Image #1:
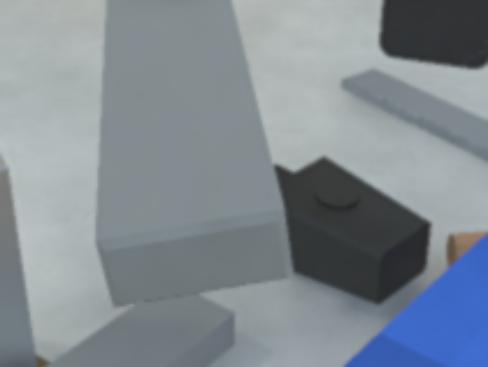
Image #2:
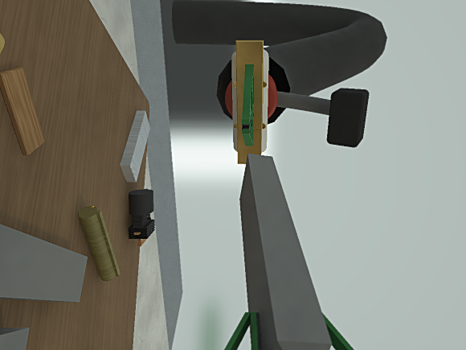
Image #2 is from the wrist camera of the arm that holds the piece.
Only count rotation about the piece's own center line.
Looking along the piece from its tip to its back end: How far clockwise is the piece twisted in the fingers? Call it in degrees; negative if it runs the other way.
-9
